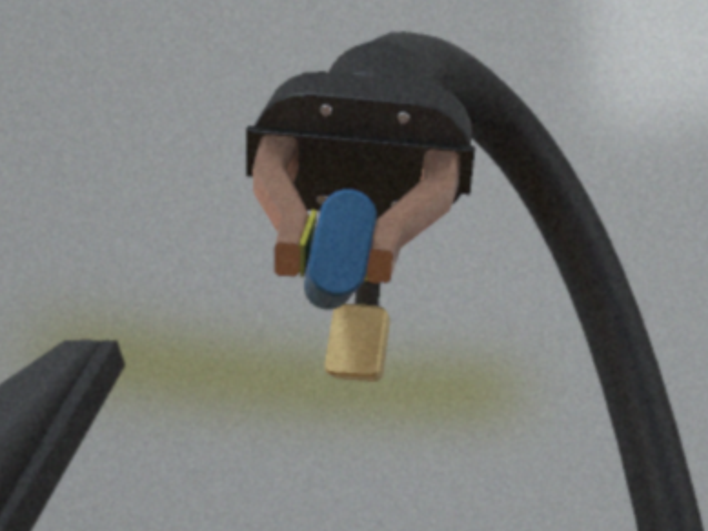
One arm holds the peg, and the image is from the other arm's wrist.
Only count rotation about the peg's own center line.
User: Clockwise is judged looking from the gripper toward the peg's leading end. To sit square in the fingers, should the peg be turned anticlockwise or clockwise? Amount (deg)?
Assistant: clockwise, 4.5°
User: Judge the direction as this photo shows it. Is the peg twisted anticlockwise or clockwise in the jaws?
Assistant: clockwise
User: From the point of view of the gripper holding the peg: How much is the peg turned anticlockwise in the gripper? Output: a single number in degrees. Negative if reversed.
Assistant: 4.5
